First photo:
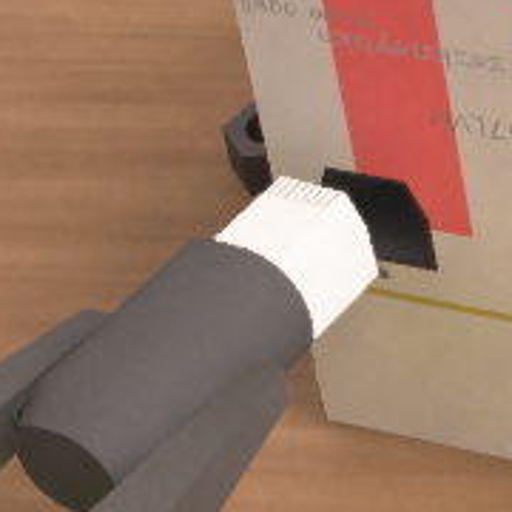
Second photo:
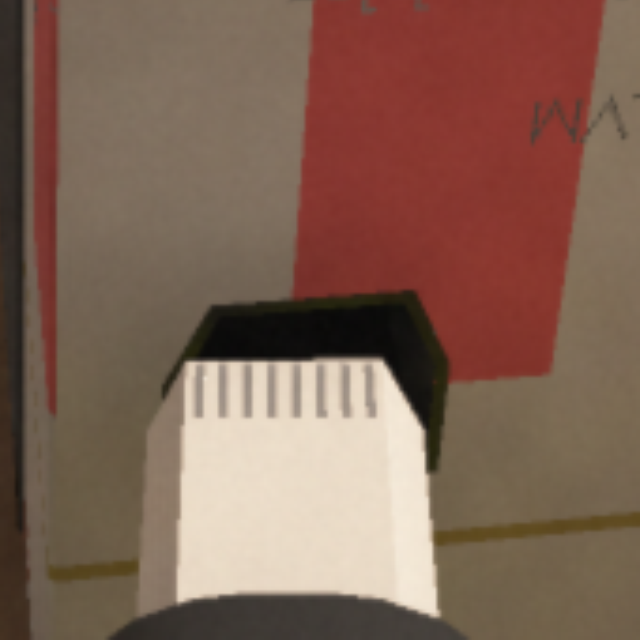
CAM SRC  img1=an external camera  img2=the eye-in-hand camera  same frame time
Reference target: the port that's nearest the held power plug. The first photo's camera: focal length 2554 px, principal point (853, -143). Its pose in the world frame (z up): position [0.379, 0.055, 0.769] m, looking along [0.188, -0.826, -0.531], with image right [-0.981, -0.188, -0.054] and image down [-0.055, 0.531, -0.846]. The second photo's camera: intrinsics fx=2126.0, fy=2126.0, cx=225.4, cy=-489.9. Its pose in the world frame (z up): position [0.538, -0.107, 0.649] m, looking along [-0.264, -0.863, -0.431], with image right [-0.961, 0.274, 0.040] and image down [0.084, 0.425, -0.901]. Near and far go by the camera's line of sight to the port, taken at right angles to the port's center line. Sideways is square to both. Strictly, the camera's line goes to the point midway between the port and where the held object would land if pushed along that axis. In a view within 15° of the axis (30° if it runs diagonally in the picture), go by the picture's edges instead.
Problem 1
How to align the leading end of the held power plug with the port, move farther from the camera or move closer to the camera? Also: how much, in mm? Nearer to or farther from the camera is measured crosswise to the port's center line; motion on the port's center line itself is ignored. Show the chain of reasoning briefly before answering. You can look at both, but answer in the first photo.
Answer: The first photo: leading end at (324, 222), port at (373, 217)
The second photo: leading end at (285, 443), port at (306, 393)
Let g be the gap along the axis, d the offset away from the first photo's camera, and s the offset to the right in the first photo
s ≈ -4.9 mm
In the first photo it looks 4.2 mm out along the axis: 0.77 g + 0.64 d + 0.01 s = 4.2
In the second photo it looks -1.7 mm across the axis (right is positive): -0.75 d + 0.67 s = -1.7
Solving: g = 7.3 mm, d = -2.1 mm
=> 2.1 mm farther
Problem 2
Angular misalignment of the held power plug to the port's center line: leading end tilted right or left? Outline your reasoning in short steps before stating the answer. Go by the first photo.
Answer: Leading end at (324, 222)
30 mm back along its center line: (174, 368)
If it were straight, that would be at (205, 376)
The difference has a component of 29.8 px left
At about 8.16 px/mm, that's 29.8 / 8.16 = 3.7 mm
Its rear end leans asin(3.7 / 30) = 7° that way, so its leading end points right
=> Right
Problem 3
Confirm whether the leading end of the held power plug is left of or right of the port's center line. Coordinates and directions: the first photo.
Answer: Left
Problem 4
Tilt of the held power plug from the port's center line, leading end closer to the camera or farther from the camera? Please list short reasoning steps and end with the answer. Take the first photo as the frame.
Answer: Leading end at (324, 222)
30 mm back along its center line: (174, 368)
If it were straight, that would be at (205, 376)
The difference has a component of 13.7 px farther from the camera
At about 4.9 px/mm, that's 13.7 / 4.9 = 2.8 mm
Its rear end leans asin(2.8 / 30) = 5° that way, so its leading end points closer to the camera
=> Closer
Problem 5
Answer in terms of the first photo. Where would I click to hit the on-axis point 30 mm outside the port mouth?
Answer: (261, 368)
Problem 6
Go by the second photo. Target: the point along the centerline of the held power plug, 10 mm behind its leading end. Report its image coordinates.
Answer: (287, 607)
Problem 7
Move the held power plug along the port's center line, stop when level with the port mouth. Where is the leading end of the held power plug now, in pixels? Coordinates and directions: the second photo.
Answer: (264, 339)
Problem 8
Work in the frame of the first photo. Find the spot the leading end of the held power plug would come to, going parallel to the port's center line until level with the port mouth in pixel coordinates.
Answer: (350, 188)
